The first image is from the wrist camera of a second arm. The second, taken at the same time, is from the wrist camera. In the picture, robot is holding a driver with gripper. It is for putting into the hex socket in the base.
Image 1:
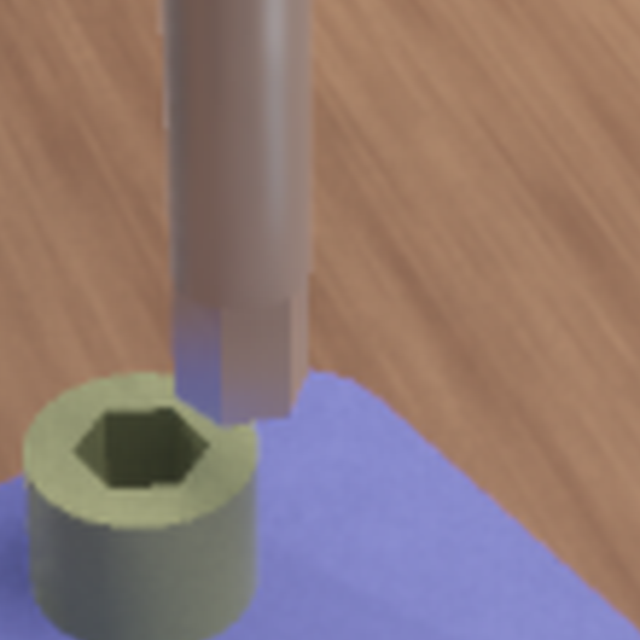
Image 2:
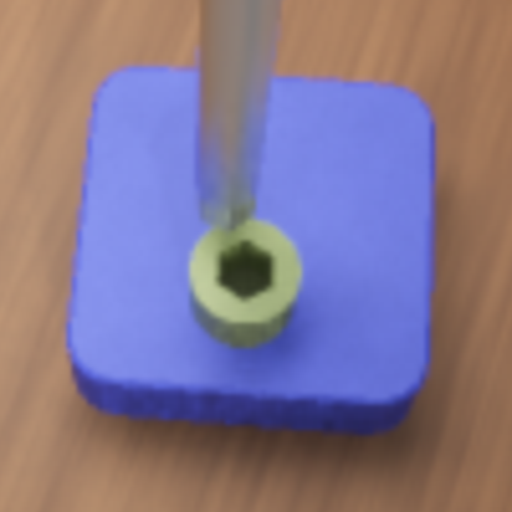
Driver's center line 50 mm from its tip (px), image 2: [237, 48]

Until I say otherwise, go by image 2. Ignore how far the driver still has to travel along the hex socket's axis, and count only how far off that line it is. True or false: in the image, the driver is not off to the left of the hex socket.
False

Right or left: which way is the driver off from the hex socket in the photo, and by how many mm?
Left, 3.7 mm

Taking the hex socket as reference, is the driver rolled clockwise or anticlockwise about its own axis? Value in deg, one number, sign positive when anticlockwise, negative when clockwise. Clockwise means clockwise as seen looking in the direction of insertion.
10
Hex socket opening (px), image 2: [245, 270]
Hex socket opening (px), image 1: [141, 447]

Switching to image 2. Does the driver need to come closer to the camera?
Yes.

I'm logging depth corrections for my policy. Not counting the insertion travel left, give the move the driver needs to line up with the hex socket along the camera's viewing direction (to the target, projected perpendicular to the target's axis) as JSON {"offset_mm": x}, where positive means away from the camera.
{"offset_mm": -6.6}
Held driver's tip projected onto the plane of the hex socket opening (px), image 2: [223, 224]
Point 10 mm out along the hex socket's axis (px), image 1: [138, 330]
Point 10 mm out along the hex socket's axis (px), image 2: [248, 245]
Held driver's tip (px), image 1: [241, 392]

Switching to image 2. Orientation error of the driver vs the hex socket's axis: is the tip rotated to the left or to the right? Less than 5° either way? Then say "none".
none
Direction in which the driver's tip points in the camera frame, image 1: [-0.02, 0.78, 0.62]
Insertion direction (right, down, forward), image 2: [-0.02, 0.42, 0.91]
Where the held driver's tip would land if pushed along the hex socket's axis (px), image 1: [241, 482]
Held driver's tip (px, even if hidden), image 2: [225, 204]
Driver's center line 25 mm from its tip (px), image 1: [237, 63]
